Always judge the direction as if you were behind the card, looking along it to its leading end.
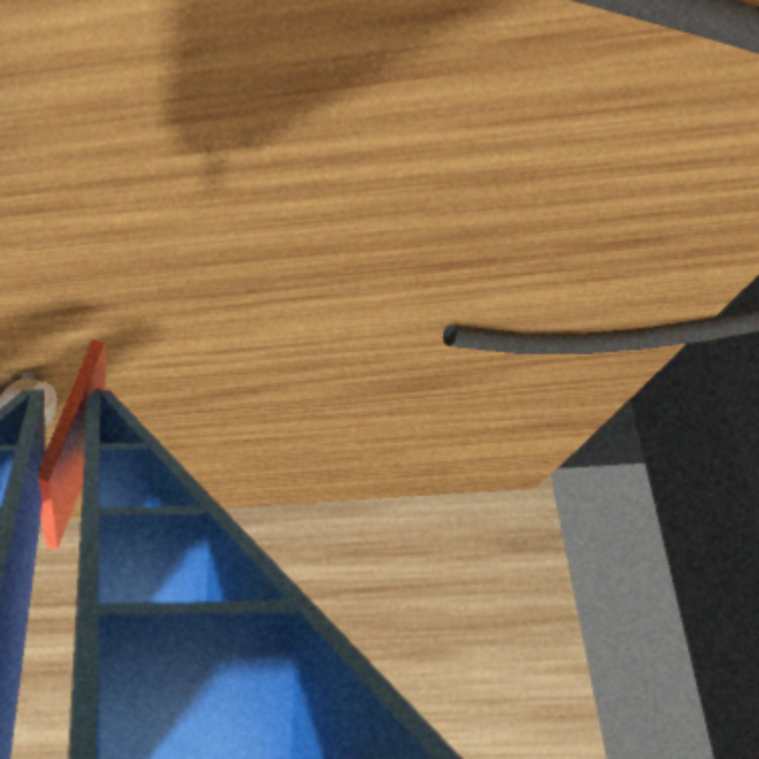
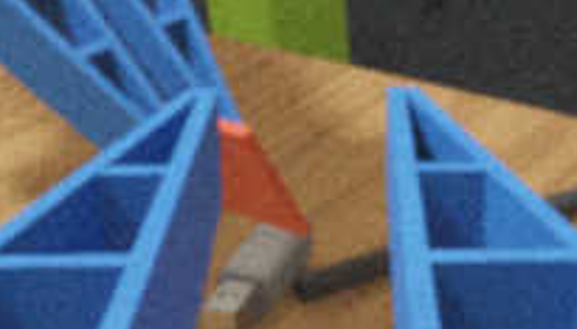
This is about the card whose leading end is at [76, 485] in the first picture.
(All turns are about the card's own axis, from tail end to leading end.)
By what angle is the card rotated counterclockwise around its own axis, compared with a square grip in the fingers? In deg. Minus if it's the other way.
-20

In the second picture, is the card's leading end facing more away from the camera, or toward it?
toward

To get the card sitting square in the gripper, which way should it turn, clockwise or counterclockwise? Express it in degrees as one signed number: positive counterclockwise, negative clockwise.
+20

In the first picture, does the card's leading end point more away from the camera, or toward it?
away
